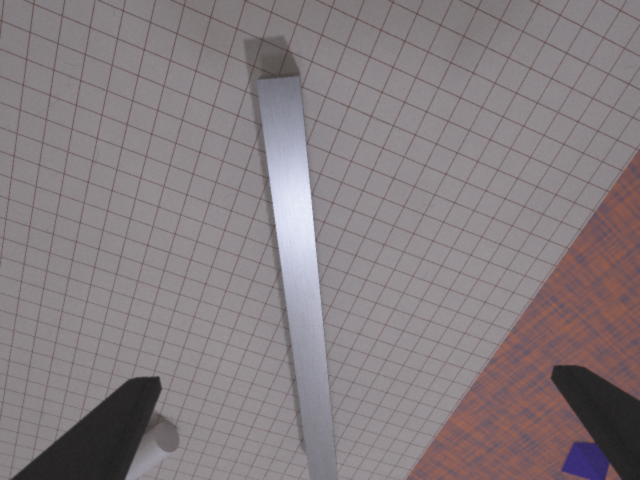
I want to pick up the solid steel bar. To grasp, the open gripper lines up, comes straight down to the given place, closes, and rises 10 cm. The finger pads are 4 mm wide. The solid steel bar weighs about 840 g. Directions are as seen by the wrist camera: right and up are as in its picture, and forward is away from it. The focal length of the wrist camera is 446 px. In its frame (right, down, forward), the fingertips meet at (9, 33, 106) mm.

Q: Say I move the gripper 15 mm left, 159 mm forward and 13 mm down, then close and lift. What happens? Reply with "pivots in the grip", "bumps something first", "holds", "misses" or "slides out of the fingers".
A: holds

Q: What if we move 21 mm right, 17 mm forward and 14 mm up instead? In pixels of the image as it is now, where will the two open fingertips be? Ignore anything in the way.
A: (259, 312) and (595, 304)

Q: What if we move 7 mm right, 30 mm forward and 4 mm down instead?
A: (219, 364) and (523, 356)
